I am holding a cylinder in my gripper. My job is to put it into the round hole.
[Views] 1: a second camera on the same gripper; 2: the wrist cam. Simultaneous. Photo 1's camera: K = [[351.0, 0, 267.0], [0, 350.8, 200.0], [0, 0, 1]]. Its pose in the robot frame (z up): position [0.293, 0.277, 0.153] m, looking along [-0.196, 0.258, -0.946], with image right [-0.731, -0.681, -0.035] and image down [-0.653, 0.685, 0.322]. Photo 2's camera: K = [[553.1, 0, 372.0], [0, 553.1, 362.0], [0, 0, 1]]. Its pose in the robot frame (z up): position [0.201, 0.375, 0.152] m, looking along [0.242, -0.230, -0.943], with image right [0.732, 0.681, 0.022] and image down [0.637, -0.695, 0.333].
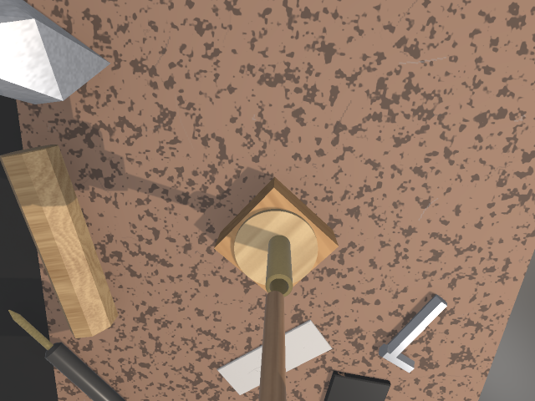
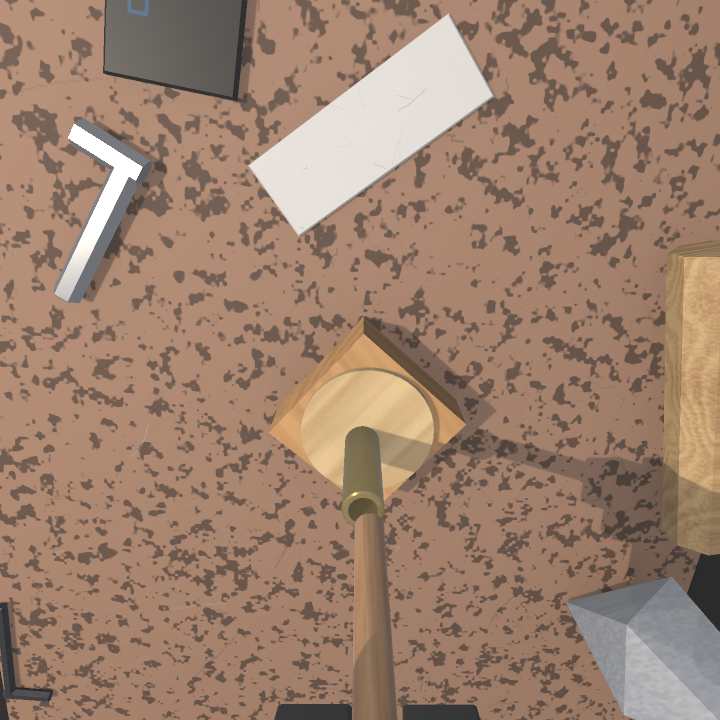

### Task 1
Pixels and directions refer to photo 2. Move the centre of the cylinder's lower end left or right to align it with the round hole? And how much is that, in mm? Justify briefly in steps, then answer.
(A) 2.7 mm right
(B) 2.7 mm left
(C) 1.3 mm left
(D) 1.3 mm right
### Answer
Tip at (369, 525), round hole at (362, 510)
Gap along the axis ≈ 6.1 mm
Pushed straight in, it lands at (368, 508)
Its miss has a component of 6.0 px right
Scale that way ≈ 4.68 px/mm
Offset = 6.0 / 4.68 = 1.3 mm
Answer: C
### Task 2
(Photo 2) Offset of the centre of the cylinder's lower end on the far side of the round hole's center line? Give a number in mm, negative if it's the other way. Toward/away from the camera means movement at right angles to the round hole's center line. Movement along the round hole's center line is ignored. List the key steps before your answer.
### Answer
Photo 2: tip at (369, 525), round hole at (362, 510)
Photo 1: tip at (274, 298), round hole at (279, 286)
Let g be the gap along the axis, d the offset away from photo 2's camera, and s the offset to the right in photo 2
s ≈ 1.3 mm
In photo 2 it looks 3.0 mm out along the axis: 0.57 g + 0.82 d - 0.01 s = 3.0
In photo 1 it looks 3.8 mm out along the axis: 0.54 g - 0.84 d + 0.01 s = 3.8
Solving: g = 6.1 mm, d = -0.6 mm
Answer: -0.6
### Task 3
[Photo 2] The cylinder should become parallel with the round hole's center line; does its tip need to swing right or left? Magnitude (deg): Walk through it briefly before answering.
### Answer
Tip at (369, 525)
30 mm back along its center line: (372, 646)
If it were straight, that would be at (372, 646)
The difference has a component of 0.0 px left
At about 6.58 px/mm, that's 0.0 / 6.58 = 0.0 mm
Its tail end leans asin(0.0 / 30) = 0° that way
Answer: 0 degrees
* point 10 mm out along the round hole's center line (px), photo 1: (279, 304)
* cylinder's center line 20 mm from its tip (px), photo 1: (273, 343)
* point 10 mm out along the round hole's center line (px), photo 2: (363, 540)
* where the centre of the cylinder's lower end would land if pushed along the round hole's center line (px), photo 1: (275, 288)
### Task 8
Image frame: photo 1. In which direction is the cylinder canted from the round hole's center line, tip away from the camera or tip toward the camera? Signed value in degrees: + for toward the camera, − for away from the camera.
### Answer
0
